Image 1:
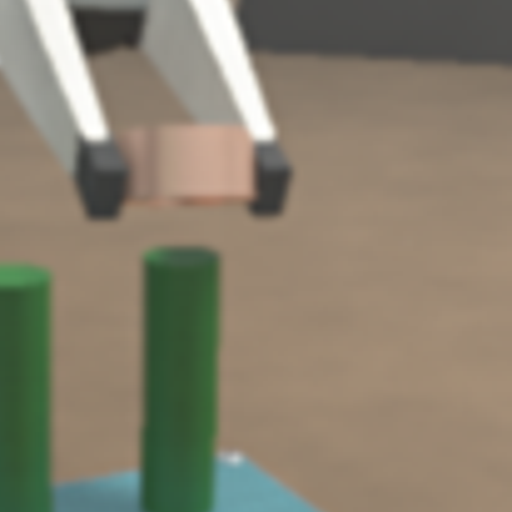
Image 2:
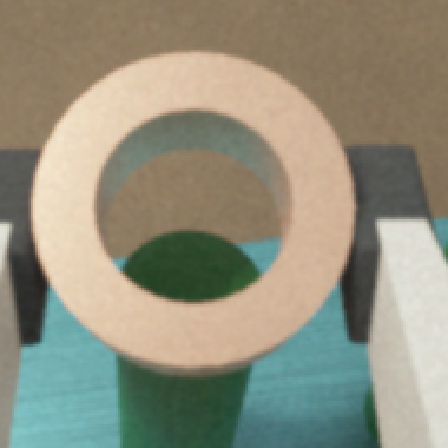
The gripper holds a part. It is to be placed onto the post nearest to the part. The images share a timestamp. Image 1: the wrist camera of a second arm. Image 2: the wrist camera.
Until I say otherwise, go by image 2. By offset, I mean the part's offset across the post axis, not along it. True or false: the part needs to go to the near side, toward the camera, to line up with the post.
True

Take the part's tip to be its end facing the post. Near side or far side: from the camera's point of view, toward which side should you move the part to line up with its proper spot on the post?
Near side

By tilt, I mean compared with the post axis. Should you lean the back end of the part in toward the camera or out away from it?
away

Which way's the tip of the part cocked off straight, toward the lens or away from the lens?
Away
